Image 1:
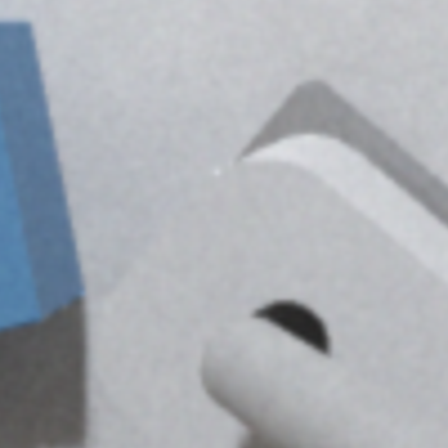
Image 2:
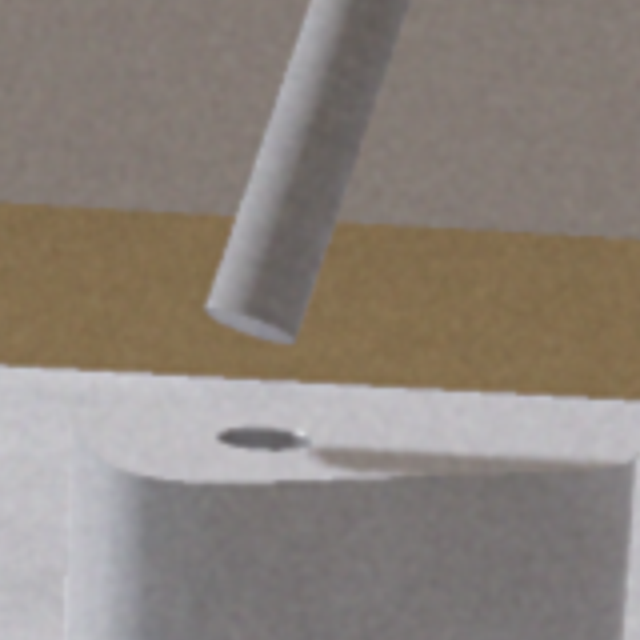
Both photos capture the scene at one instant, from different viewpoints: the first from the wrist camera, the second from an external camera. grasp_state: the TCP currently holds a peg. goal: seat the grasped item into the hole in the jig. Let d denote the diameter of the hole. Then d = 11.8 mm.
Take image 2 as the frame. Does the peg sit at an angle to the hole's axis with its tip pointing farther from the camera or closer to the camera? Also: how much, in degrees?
closer, 22 degrees

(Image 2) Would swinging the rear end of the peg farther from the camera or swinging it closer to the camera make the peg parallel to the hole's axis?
closer
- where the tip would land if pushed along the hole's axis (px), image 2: [246, 441]

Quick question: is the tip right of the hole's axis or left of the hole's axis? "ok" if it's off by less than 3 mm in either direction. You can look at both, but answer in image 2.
ok
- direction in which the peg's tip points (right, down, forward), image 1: [-0.45, 0.04, 0.89]

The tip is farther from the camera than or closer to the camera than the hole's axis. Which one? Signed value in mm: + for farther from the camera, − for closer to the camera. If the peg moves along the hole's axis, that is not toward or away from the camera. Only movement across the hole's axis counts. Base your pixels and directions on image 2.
-2.1

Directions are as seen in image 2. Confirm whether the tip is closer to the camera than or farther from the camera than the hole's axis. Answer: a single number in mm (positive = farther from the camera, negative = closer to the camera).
-2.1
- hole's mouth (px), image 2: [265, 438]
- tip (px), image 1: [245, 363]
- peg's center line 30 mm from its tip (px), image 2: [329, 93]
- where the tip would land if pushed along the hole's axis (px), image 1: [262, 342]
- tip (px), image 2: [250, 326]

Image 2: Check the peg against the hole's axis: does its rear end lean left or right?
right

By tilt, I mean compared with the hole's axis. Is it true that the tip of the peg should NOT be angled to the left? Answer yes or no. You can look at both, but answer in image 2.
yes
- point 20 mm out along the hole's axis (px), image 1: [262, 380]
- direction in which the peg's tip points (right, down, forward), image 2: [-0.32, 0.95, -0.05]
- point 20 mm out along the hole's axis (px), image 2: [271, 276]
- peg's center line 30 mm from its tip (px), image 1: [334, 426]
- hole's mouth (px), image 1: [284, 348]

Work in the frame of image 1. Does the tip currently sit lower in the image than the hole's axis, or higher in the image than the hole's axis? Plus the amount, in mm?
higher, 0.8 mm

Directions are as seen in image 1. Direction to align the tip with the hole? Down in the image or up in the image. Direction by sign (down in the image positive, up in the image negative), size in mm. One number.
+0.8

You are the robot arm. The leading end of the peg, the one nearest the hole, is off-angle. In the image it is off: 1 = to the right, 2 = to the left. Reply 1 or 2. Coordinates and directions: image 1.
2

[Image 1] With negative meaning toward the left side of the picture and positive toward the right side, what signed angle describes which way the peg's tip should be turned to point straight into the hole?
+27°
